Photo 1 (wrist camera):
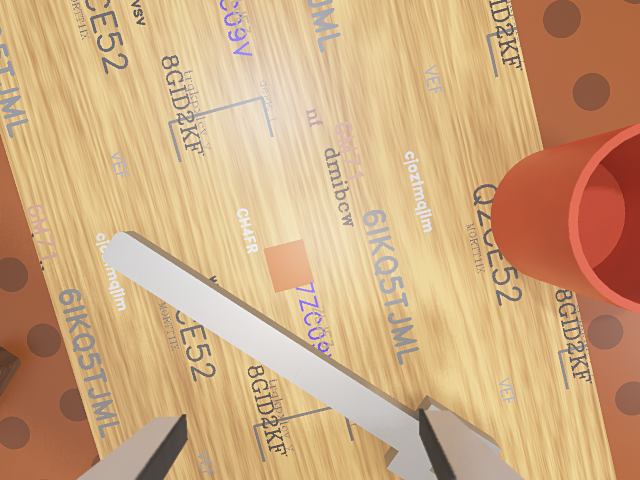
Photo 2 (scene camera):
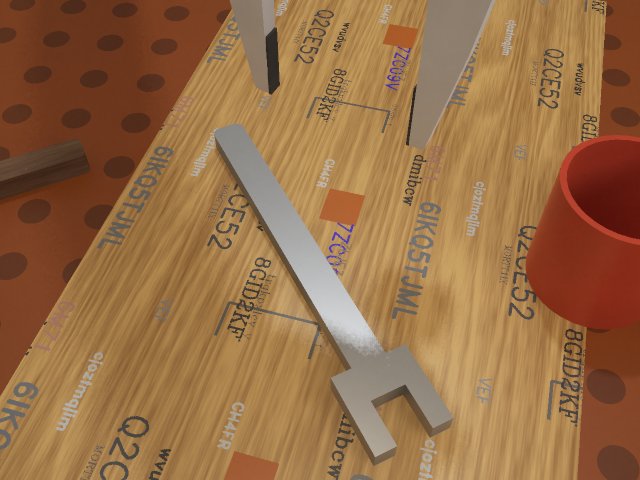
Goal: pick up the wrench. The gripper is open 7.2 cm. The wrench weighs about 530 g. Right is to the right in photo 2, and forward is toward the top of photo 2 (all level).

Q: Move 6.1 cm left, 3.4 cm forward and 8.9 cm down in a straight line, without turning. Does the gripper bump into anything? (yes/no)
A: no
